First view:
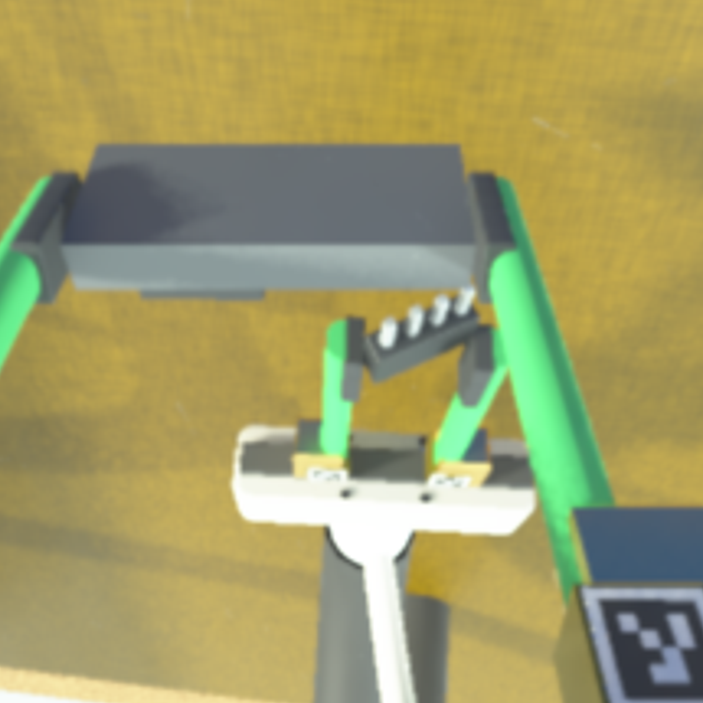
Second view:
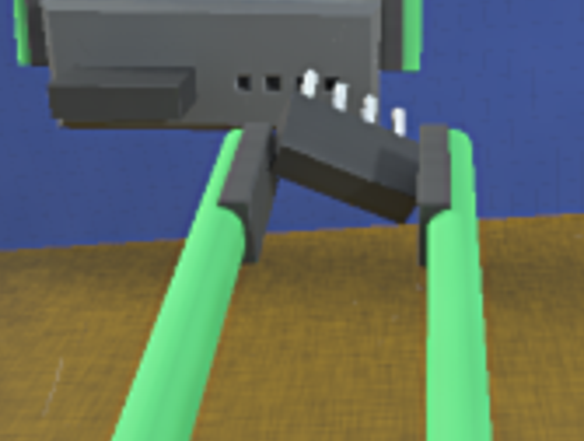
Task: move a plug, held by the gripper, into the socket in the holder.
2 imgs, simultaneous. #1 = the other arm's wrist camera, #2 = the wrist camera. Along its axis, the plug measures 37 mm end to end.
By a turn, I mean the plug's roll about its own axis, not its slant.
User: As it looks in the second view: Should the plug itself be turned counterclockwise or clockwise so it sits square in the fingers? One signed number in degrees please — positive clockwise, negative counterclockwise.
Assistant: -27
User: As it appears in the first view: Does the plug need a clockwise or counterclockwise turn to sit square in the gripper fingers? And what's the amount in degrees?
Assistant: Clockwise, 27 degrees
